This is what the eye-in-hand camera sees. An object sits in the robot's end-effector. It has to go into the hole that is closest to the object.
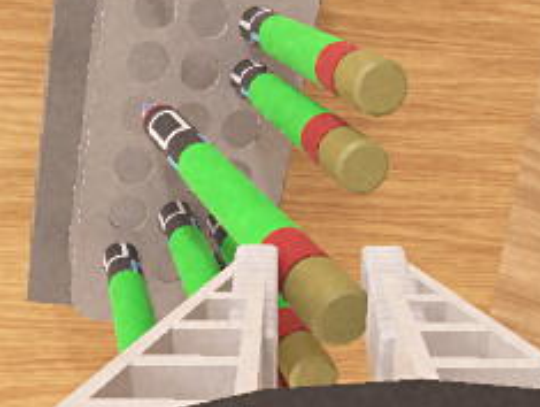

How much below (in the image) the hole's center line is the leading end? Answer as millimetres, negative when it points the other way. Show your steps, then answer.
Leading end at (143, 104), hole at (141, 115)
Gap along the axis ≈ 0.2 mm
Pushed straight in, it lands at (143, 104)
Its miss has a component of 10.8 px up in the image
Scale that way ≈ 3.37 px/mm
Offset = 10.8 / 3.37 = 3.2 mm
Final answer: -3.2
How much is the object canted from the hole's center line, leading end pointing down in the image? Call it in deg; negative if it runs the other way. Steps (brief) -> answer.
Leading end at (143, 104)
50 mm back along its center line: (188, 152)
If it were straight, that would be at (163, 142)
The difference has a component of 11.5 px down in the image
At about 3.98 px/mm, that's 11.5 / 3.98 = 2.9 mm
Its back end leans asin(2.9 / 50) = 3° that way, so its leading end points up in the image
Final answer: -3
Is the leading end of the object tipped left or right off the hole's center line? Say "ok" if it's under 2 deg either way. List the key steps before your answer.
Leading end at (143, 104)
50 mm back along its center line: (188, 152)
If it were straight, that would be at (163, 142)
The difference has a component of 24.7 px right
At about 4.02 px/mm, that's 24.7 / 4.02 = 6.1 mm
Its back end leans asin(6.1 / 50) = 7° that way, so its leading end points left
Final answer: left
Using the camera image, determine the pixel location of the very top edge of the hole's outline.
(140, 94)
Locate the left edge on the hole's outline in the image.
(120, 116)
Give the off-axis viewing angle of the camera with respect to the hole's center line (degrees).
12 deg
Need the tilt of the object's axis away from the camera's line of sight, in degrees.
18 deg
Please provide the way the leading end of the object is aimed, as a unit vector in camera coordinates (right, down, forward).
[-0.35, -0.42, 0.84]
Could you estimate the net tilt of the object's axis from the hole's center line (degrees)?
8 deg
